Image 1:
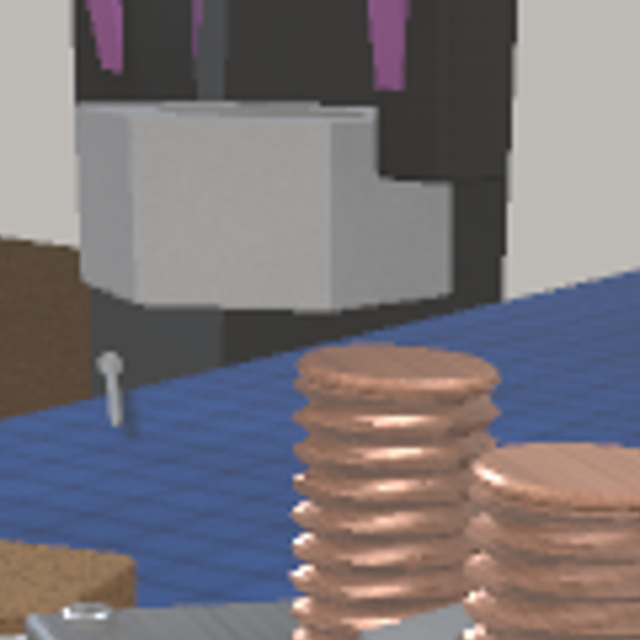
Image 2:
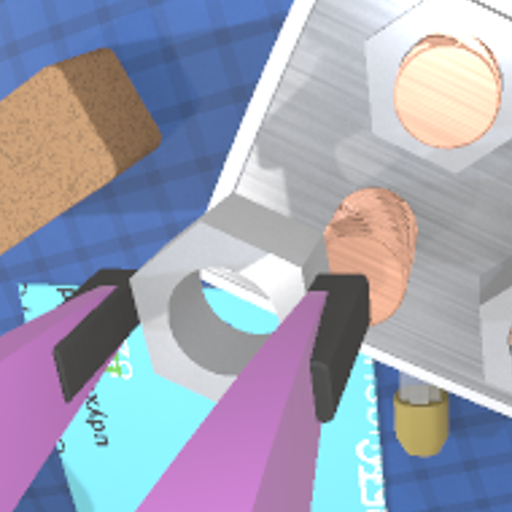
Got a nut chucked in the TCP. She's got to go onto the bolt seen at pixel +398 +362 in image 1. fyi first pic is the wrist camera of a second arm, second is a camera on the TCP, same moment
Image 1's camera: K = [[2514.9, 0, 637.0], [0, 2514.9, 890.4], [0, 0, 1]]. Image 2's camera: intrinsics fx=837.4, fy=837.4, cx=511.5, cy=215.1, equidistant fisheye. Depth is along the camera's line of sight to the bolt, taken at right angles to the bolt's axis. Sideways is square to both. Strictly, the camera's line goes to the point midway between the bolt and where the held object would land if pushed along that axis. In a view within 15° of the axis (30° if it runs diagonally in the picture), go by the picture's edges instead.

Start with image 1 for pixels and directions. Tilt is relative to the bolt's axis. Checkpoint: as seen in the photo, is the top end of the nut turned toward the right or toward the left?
left

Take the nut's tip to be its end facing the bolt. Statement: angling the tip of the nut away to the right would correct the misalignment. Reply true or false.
false

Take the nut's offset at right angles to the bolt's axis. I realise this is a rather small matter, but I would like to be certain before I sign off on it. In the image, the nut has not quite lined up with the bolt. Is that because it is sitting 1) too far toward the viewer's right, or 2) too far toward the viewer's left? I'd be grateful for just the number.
2

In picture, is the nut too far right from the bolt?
No

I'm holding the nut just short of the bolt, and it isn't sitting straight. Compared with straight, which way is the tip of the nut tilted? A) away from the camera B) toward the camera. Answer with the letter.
B

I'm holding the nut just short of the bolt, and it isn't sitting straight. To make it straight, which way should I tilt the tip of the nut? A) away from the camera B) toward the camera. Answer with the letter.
A

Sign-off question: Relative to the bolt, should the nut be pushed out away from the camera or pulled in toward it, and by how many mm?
In toward the camera, 15 mm

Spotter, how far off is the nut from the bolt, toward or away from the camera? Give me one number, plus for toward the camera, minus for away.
-15 mm
